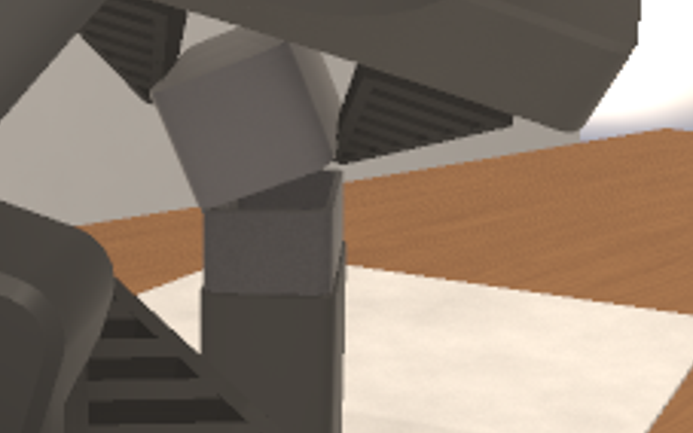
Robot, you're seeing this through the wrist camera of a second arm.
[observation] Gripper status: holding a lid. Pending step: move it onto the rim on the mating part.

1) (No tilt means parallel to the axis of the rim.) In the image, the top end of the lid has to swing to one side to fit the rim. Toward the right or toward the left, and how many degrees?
Toward the right, 20.5°
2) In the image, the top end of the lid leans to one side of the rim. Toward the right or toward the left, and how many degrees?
Toward the left, 20.5°
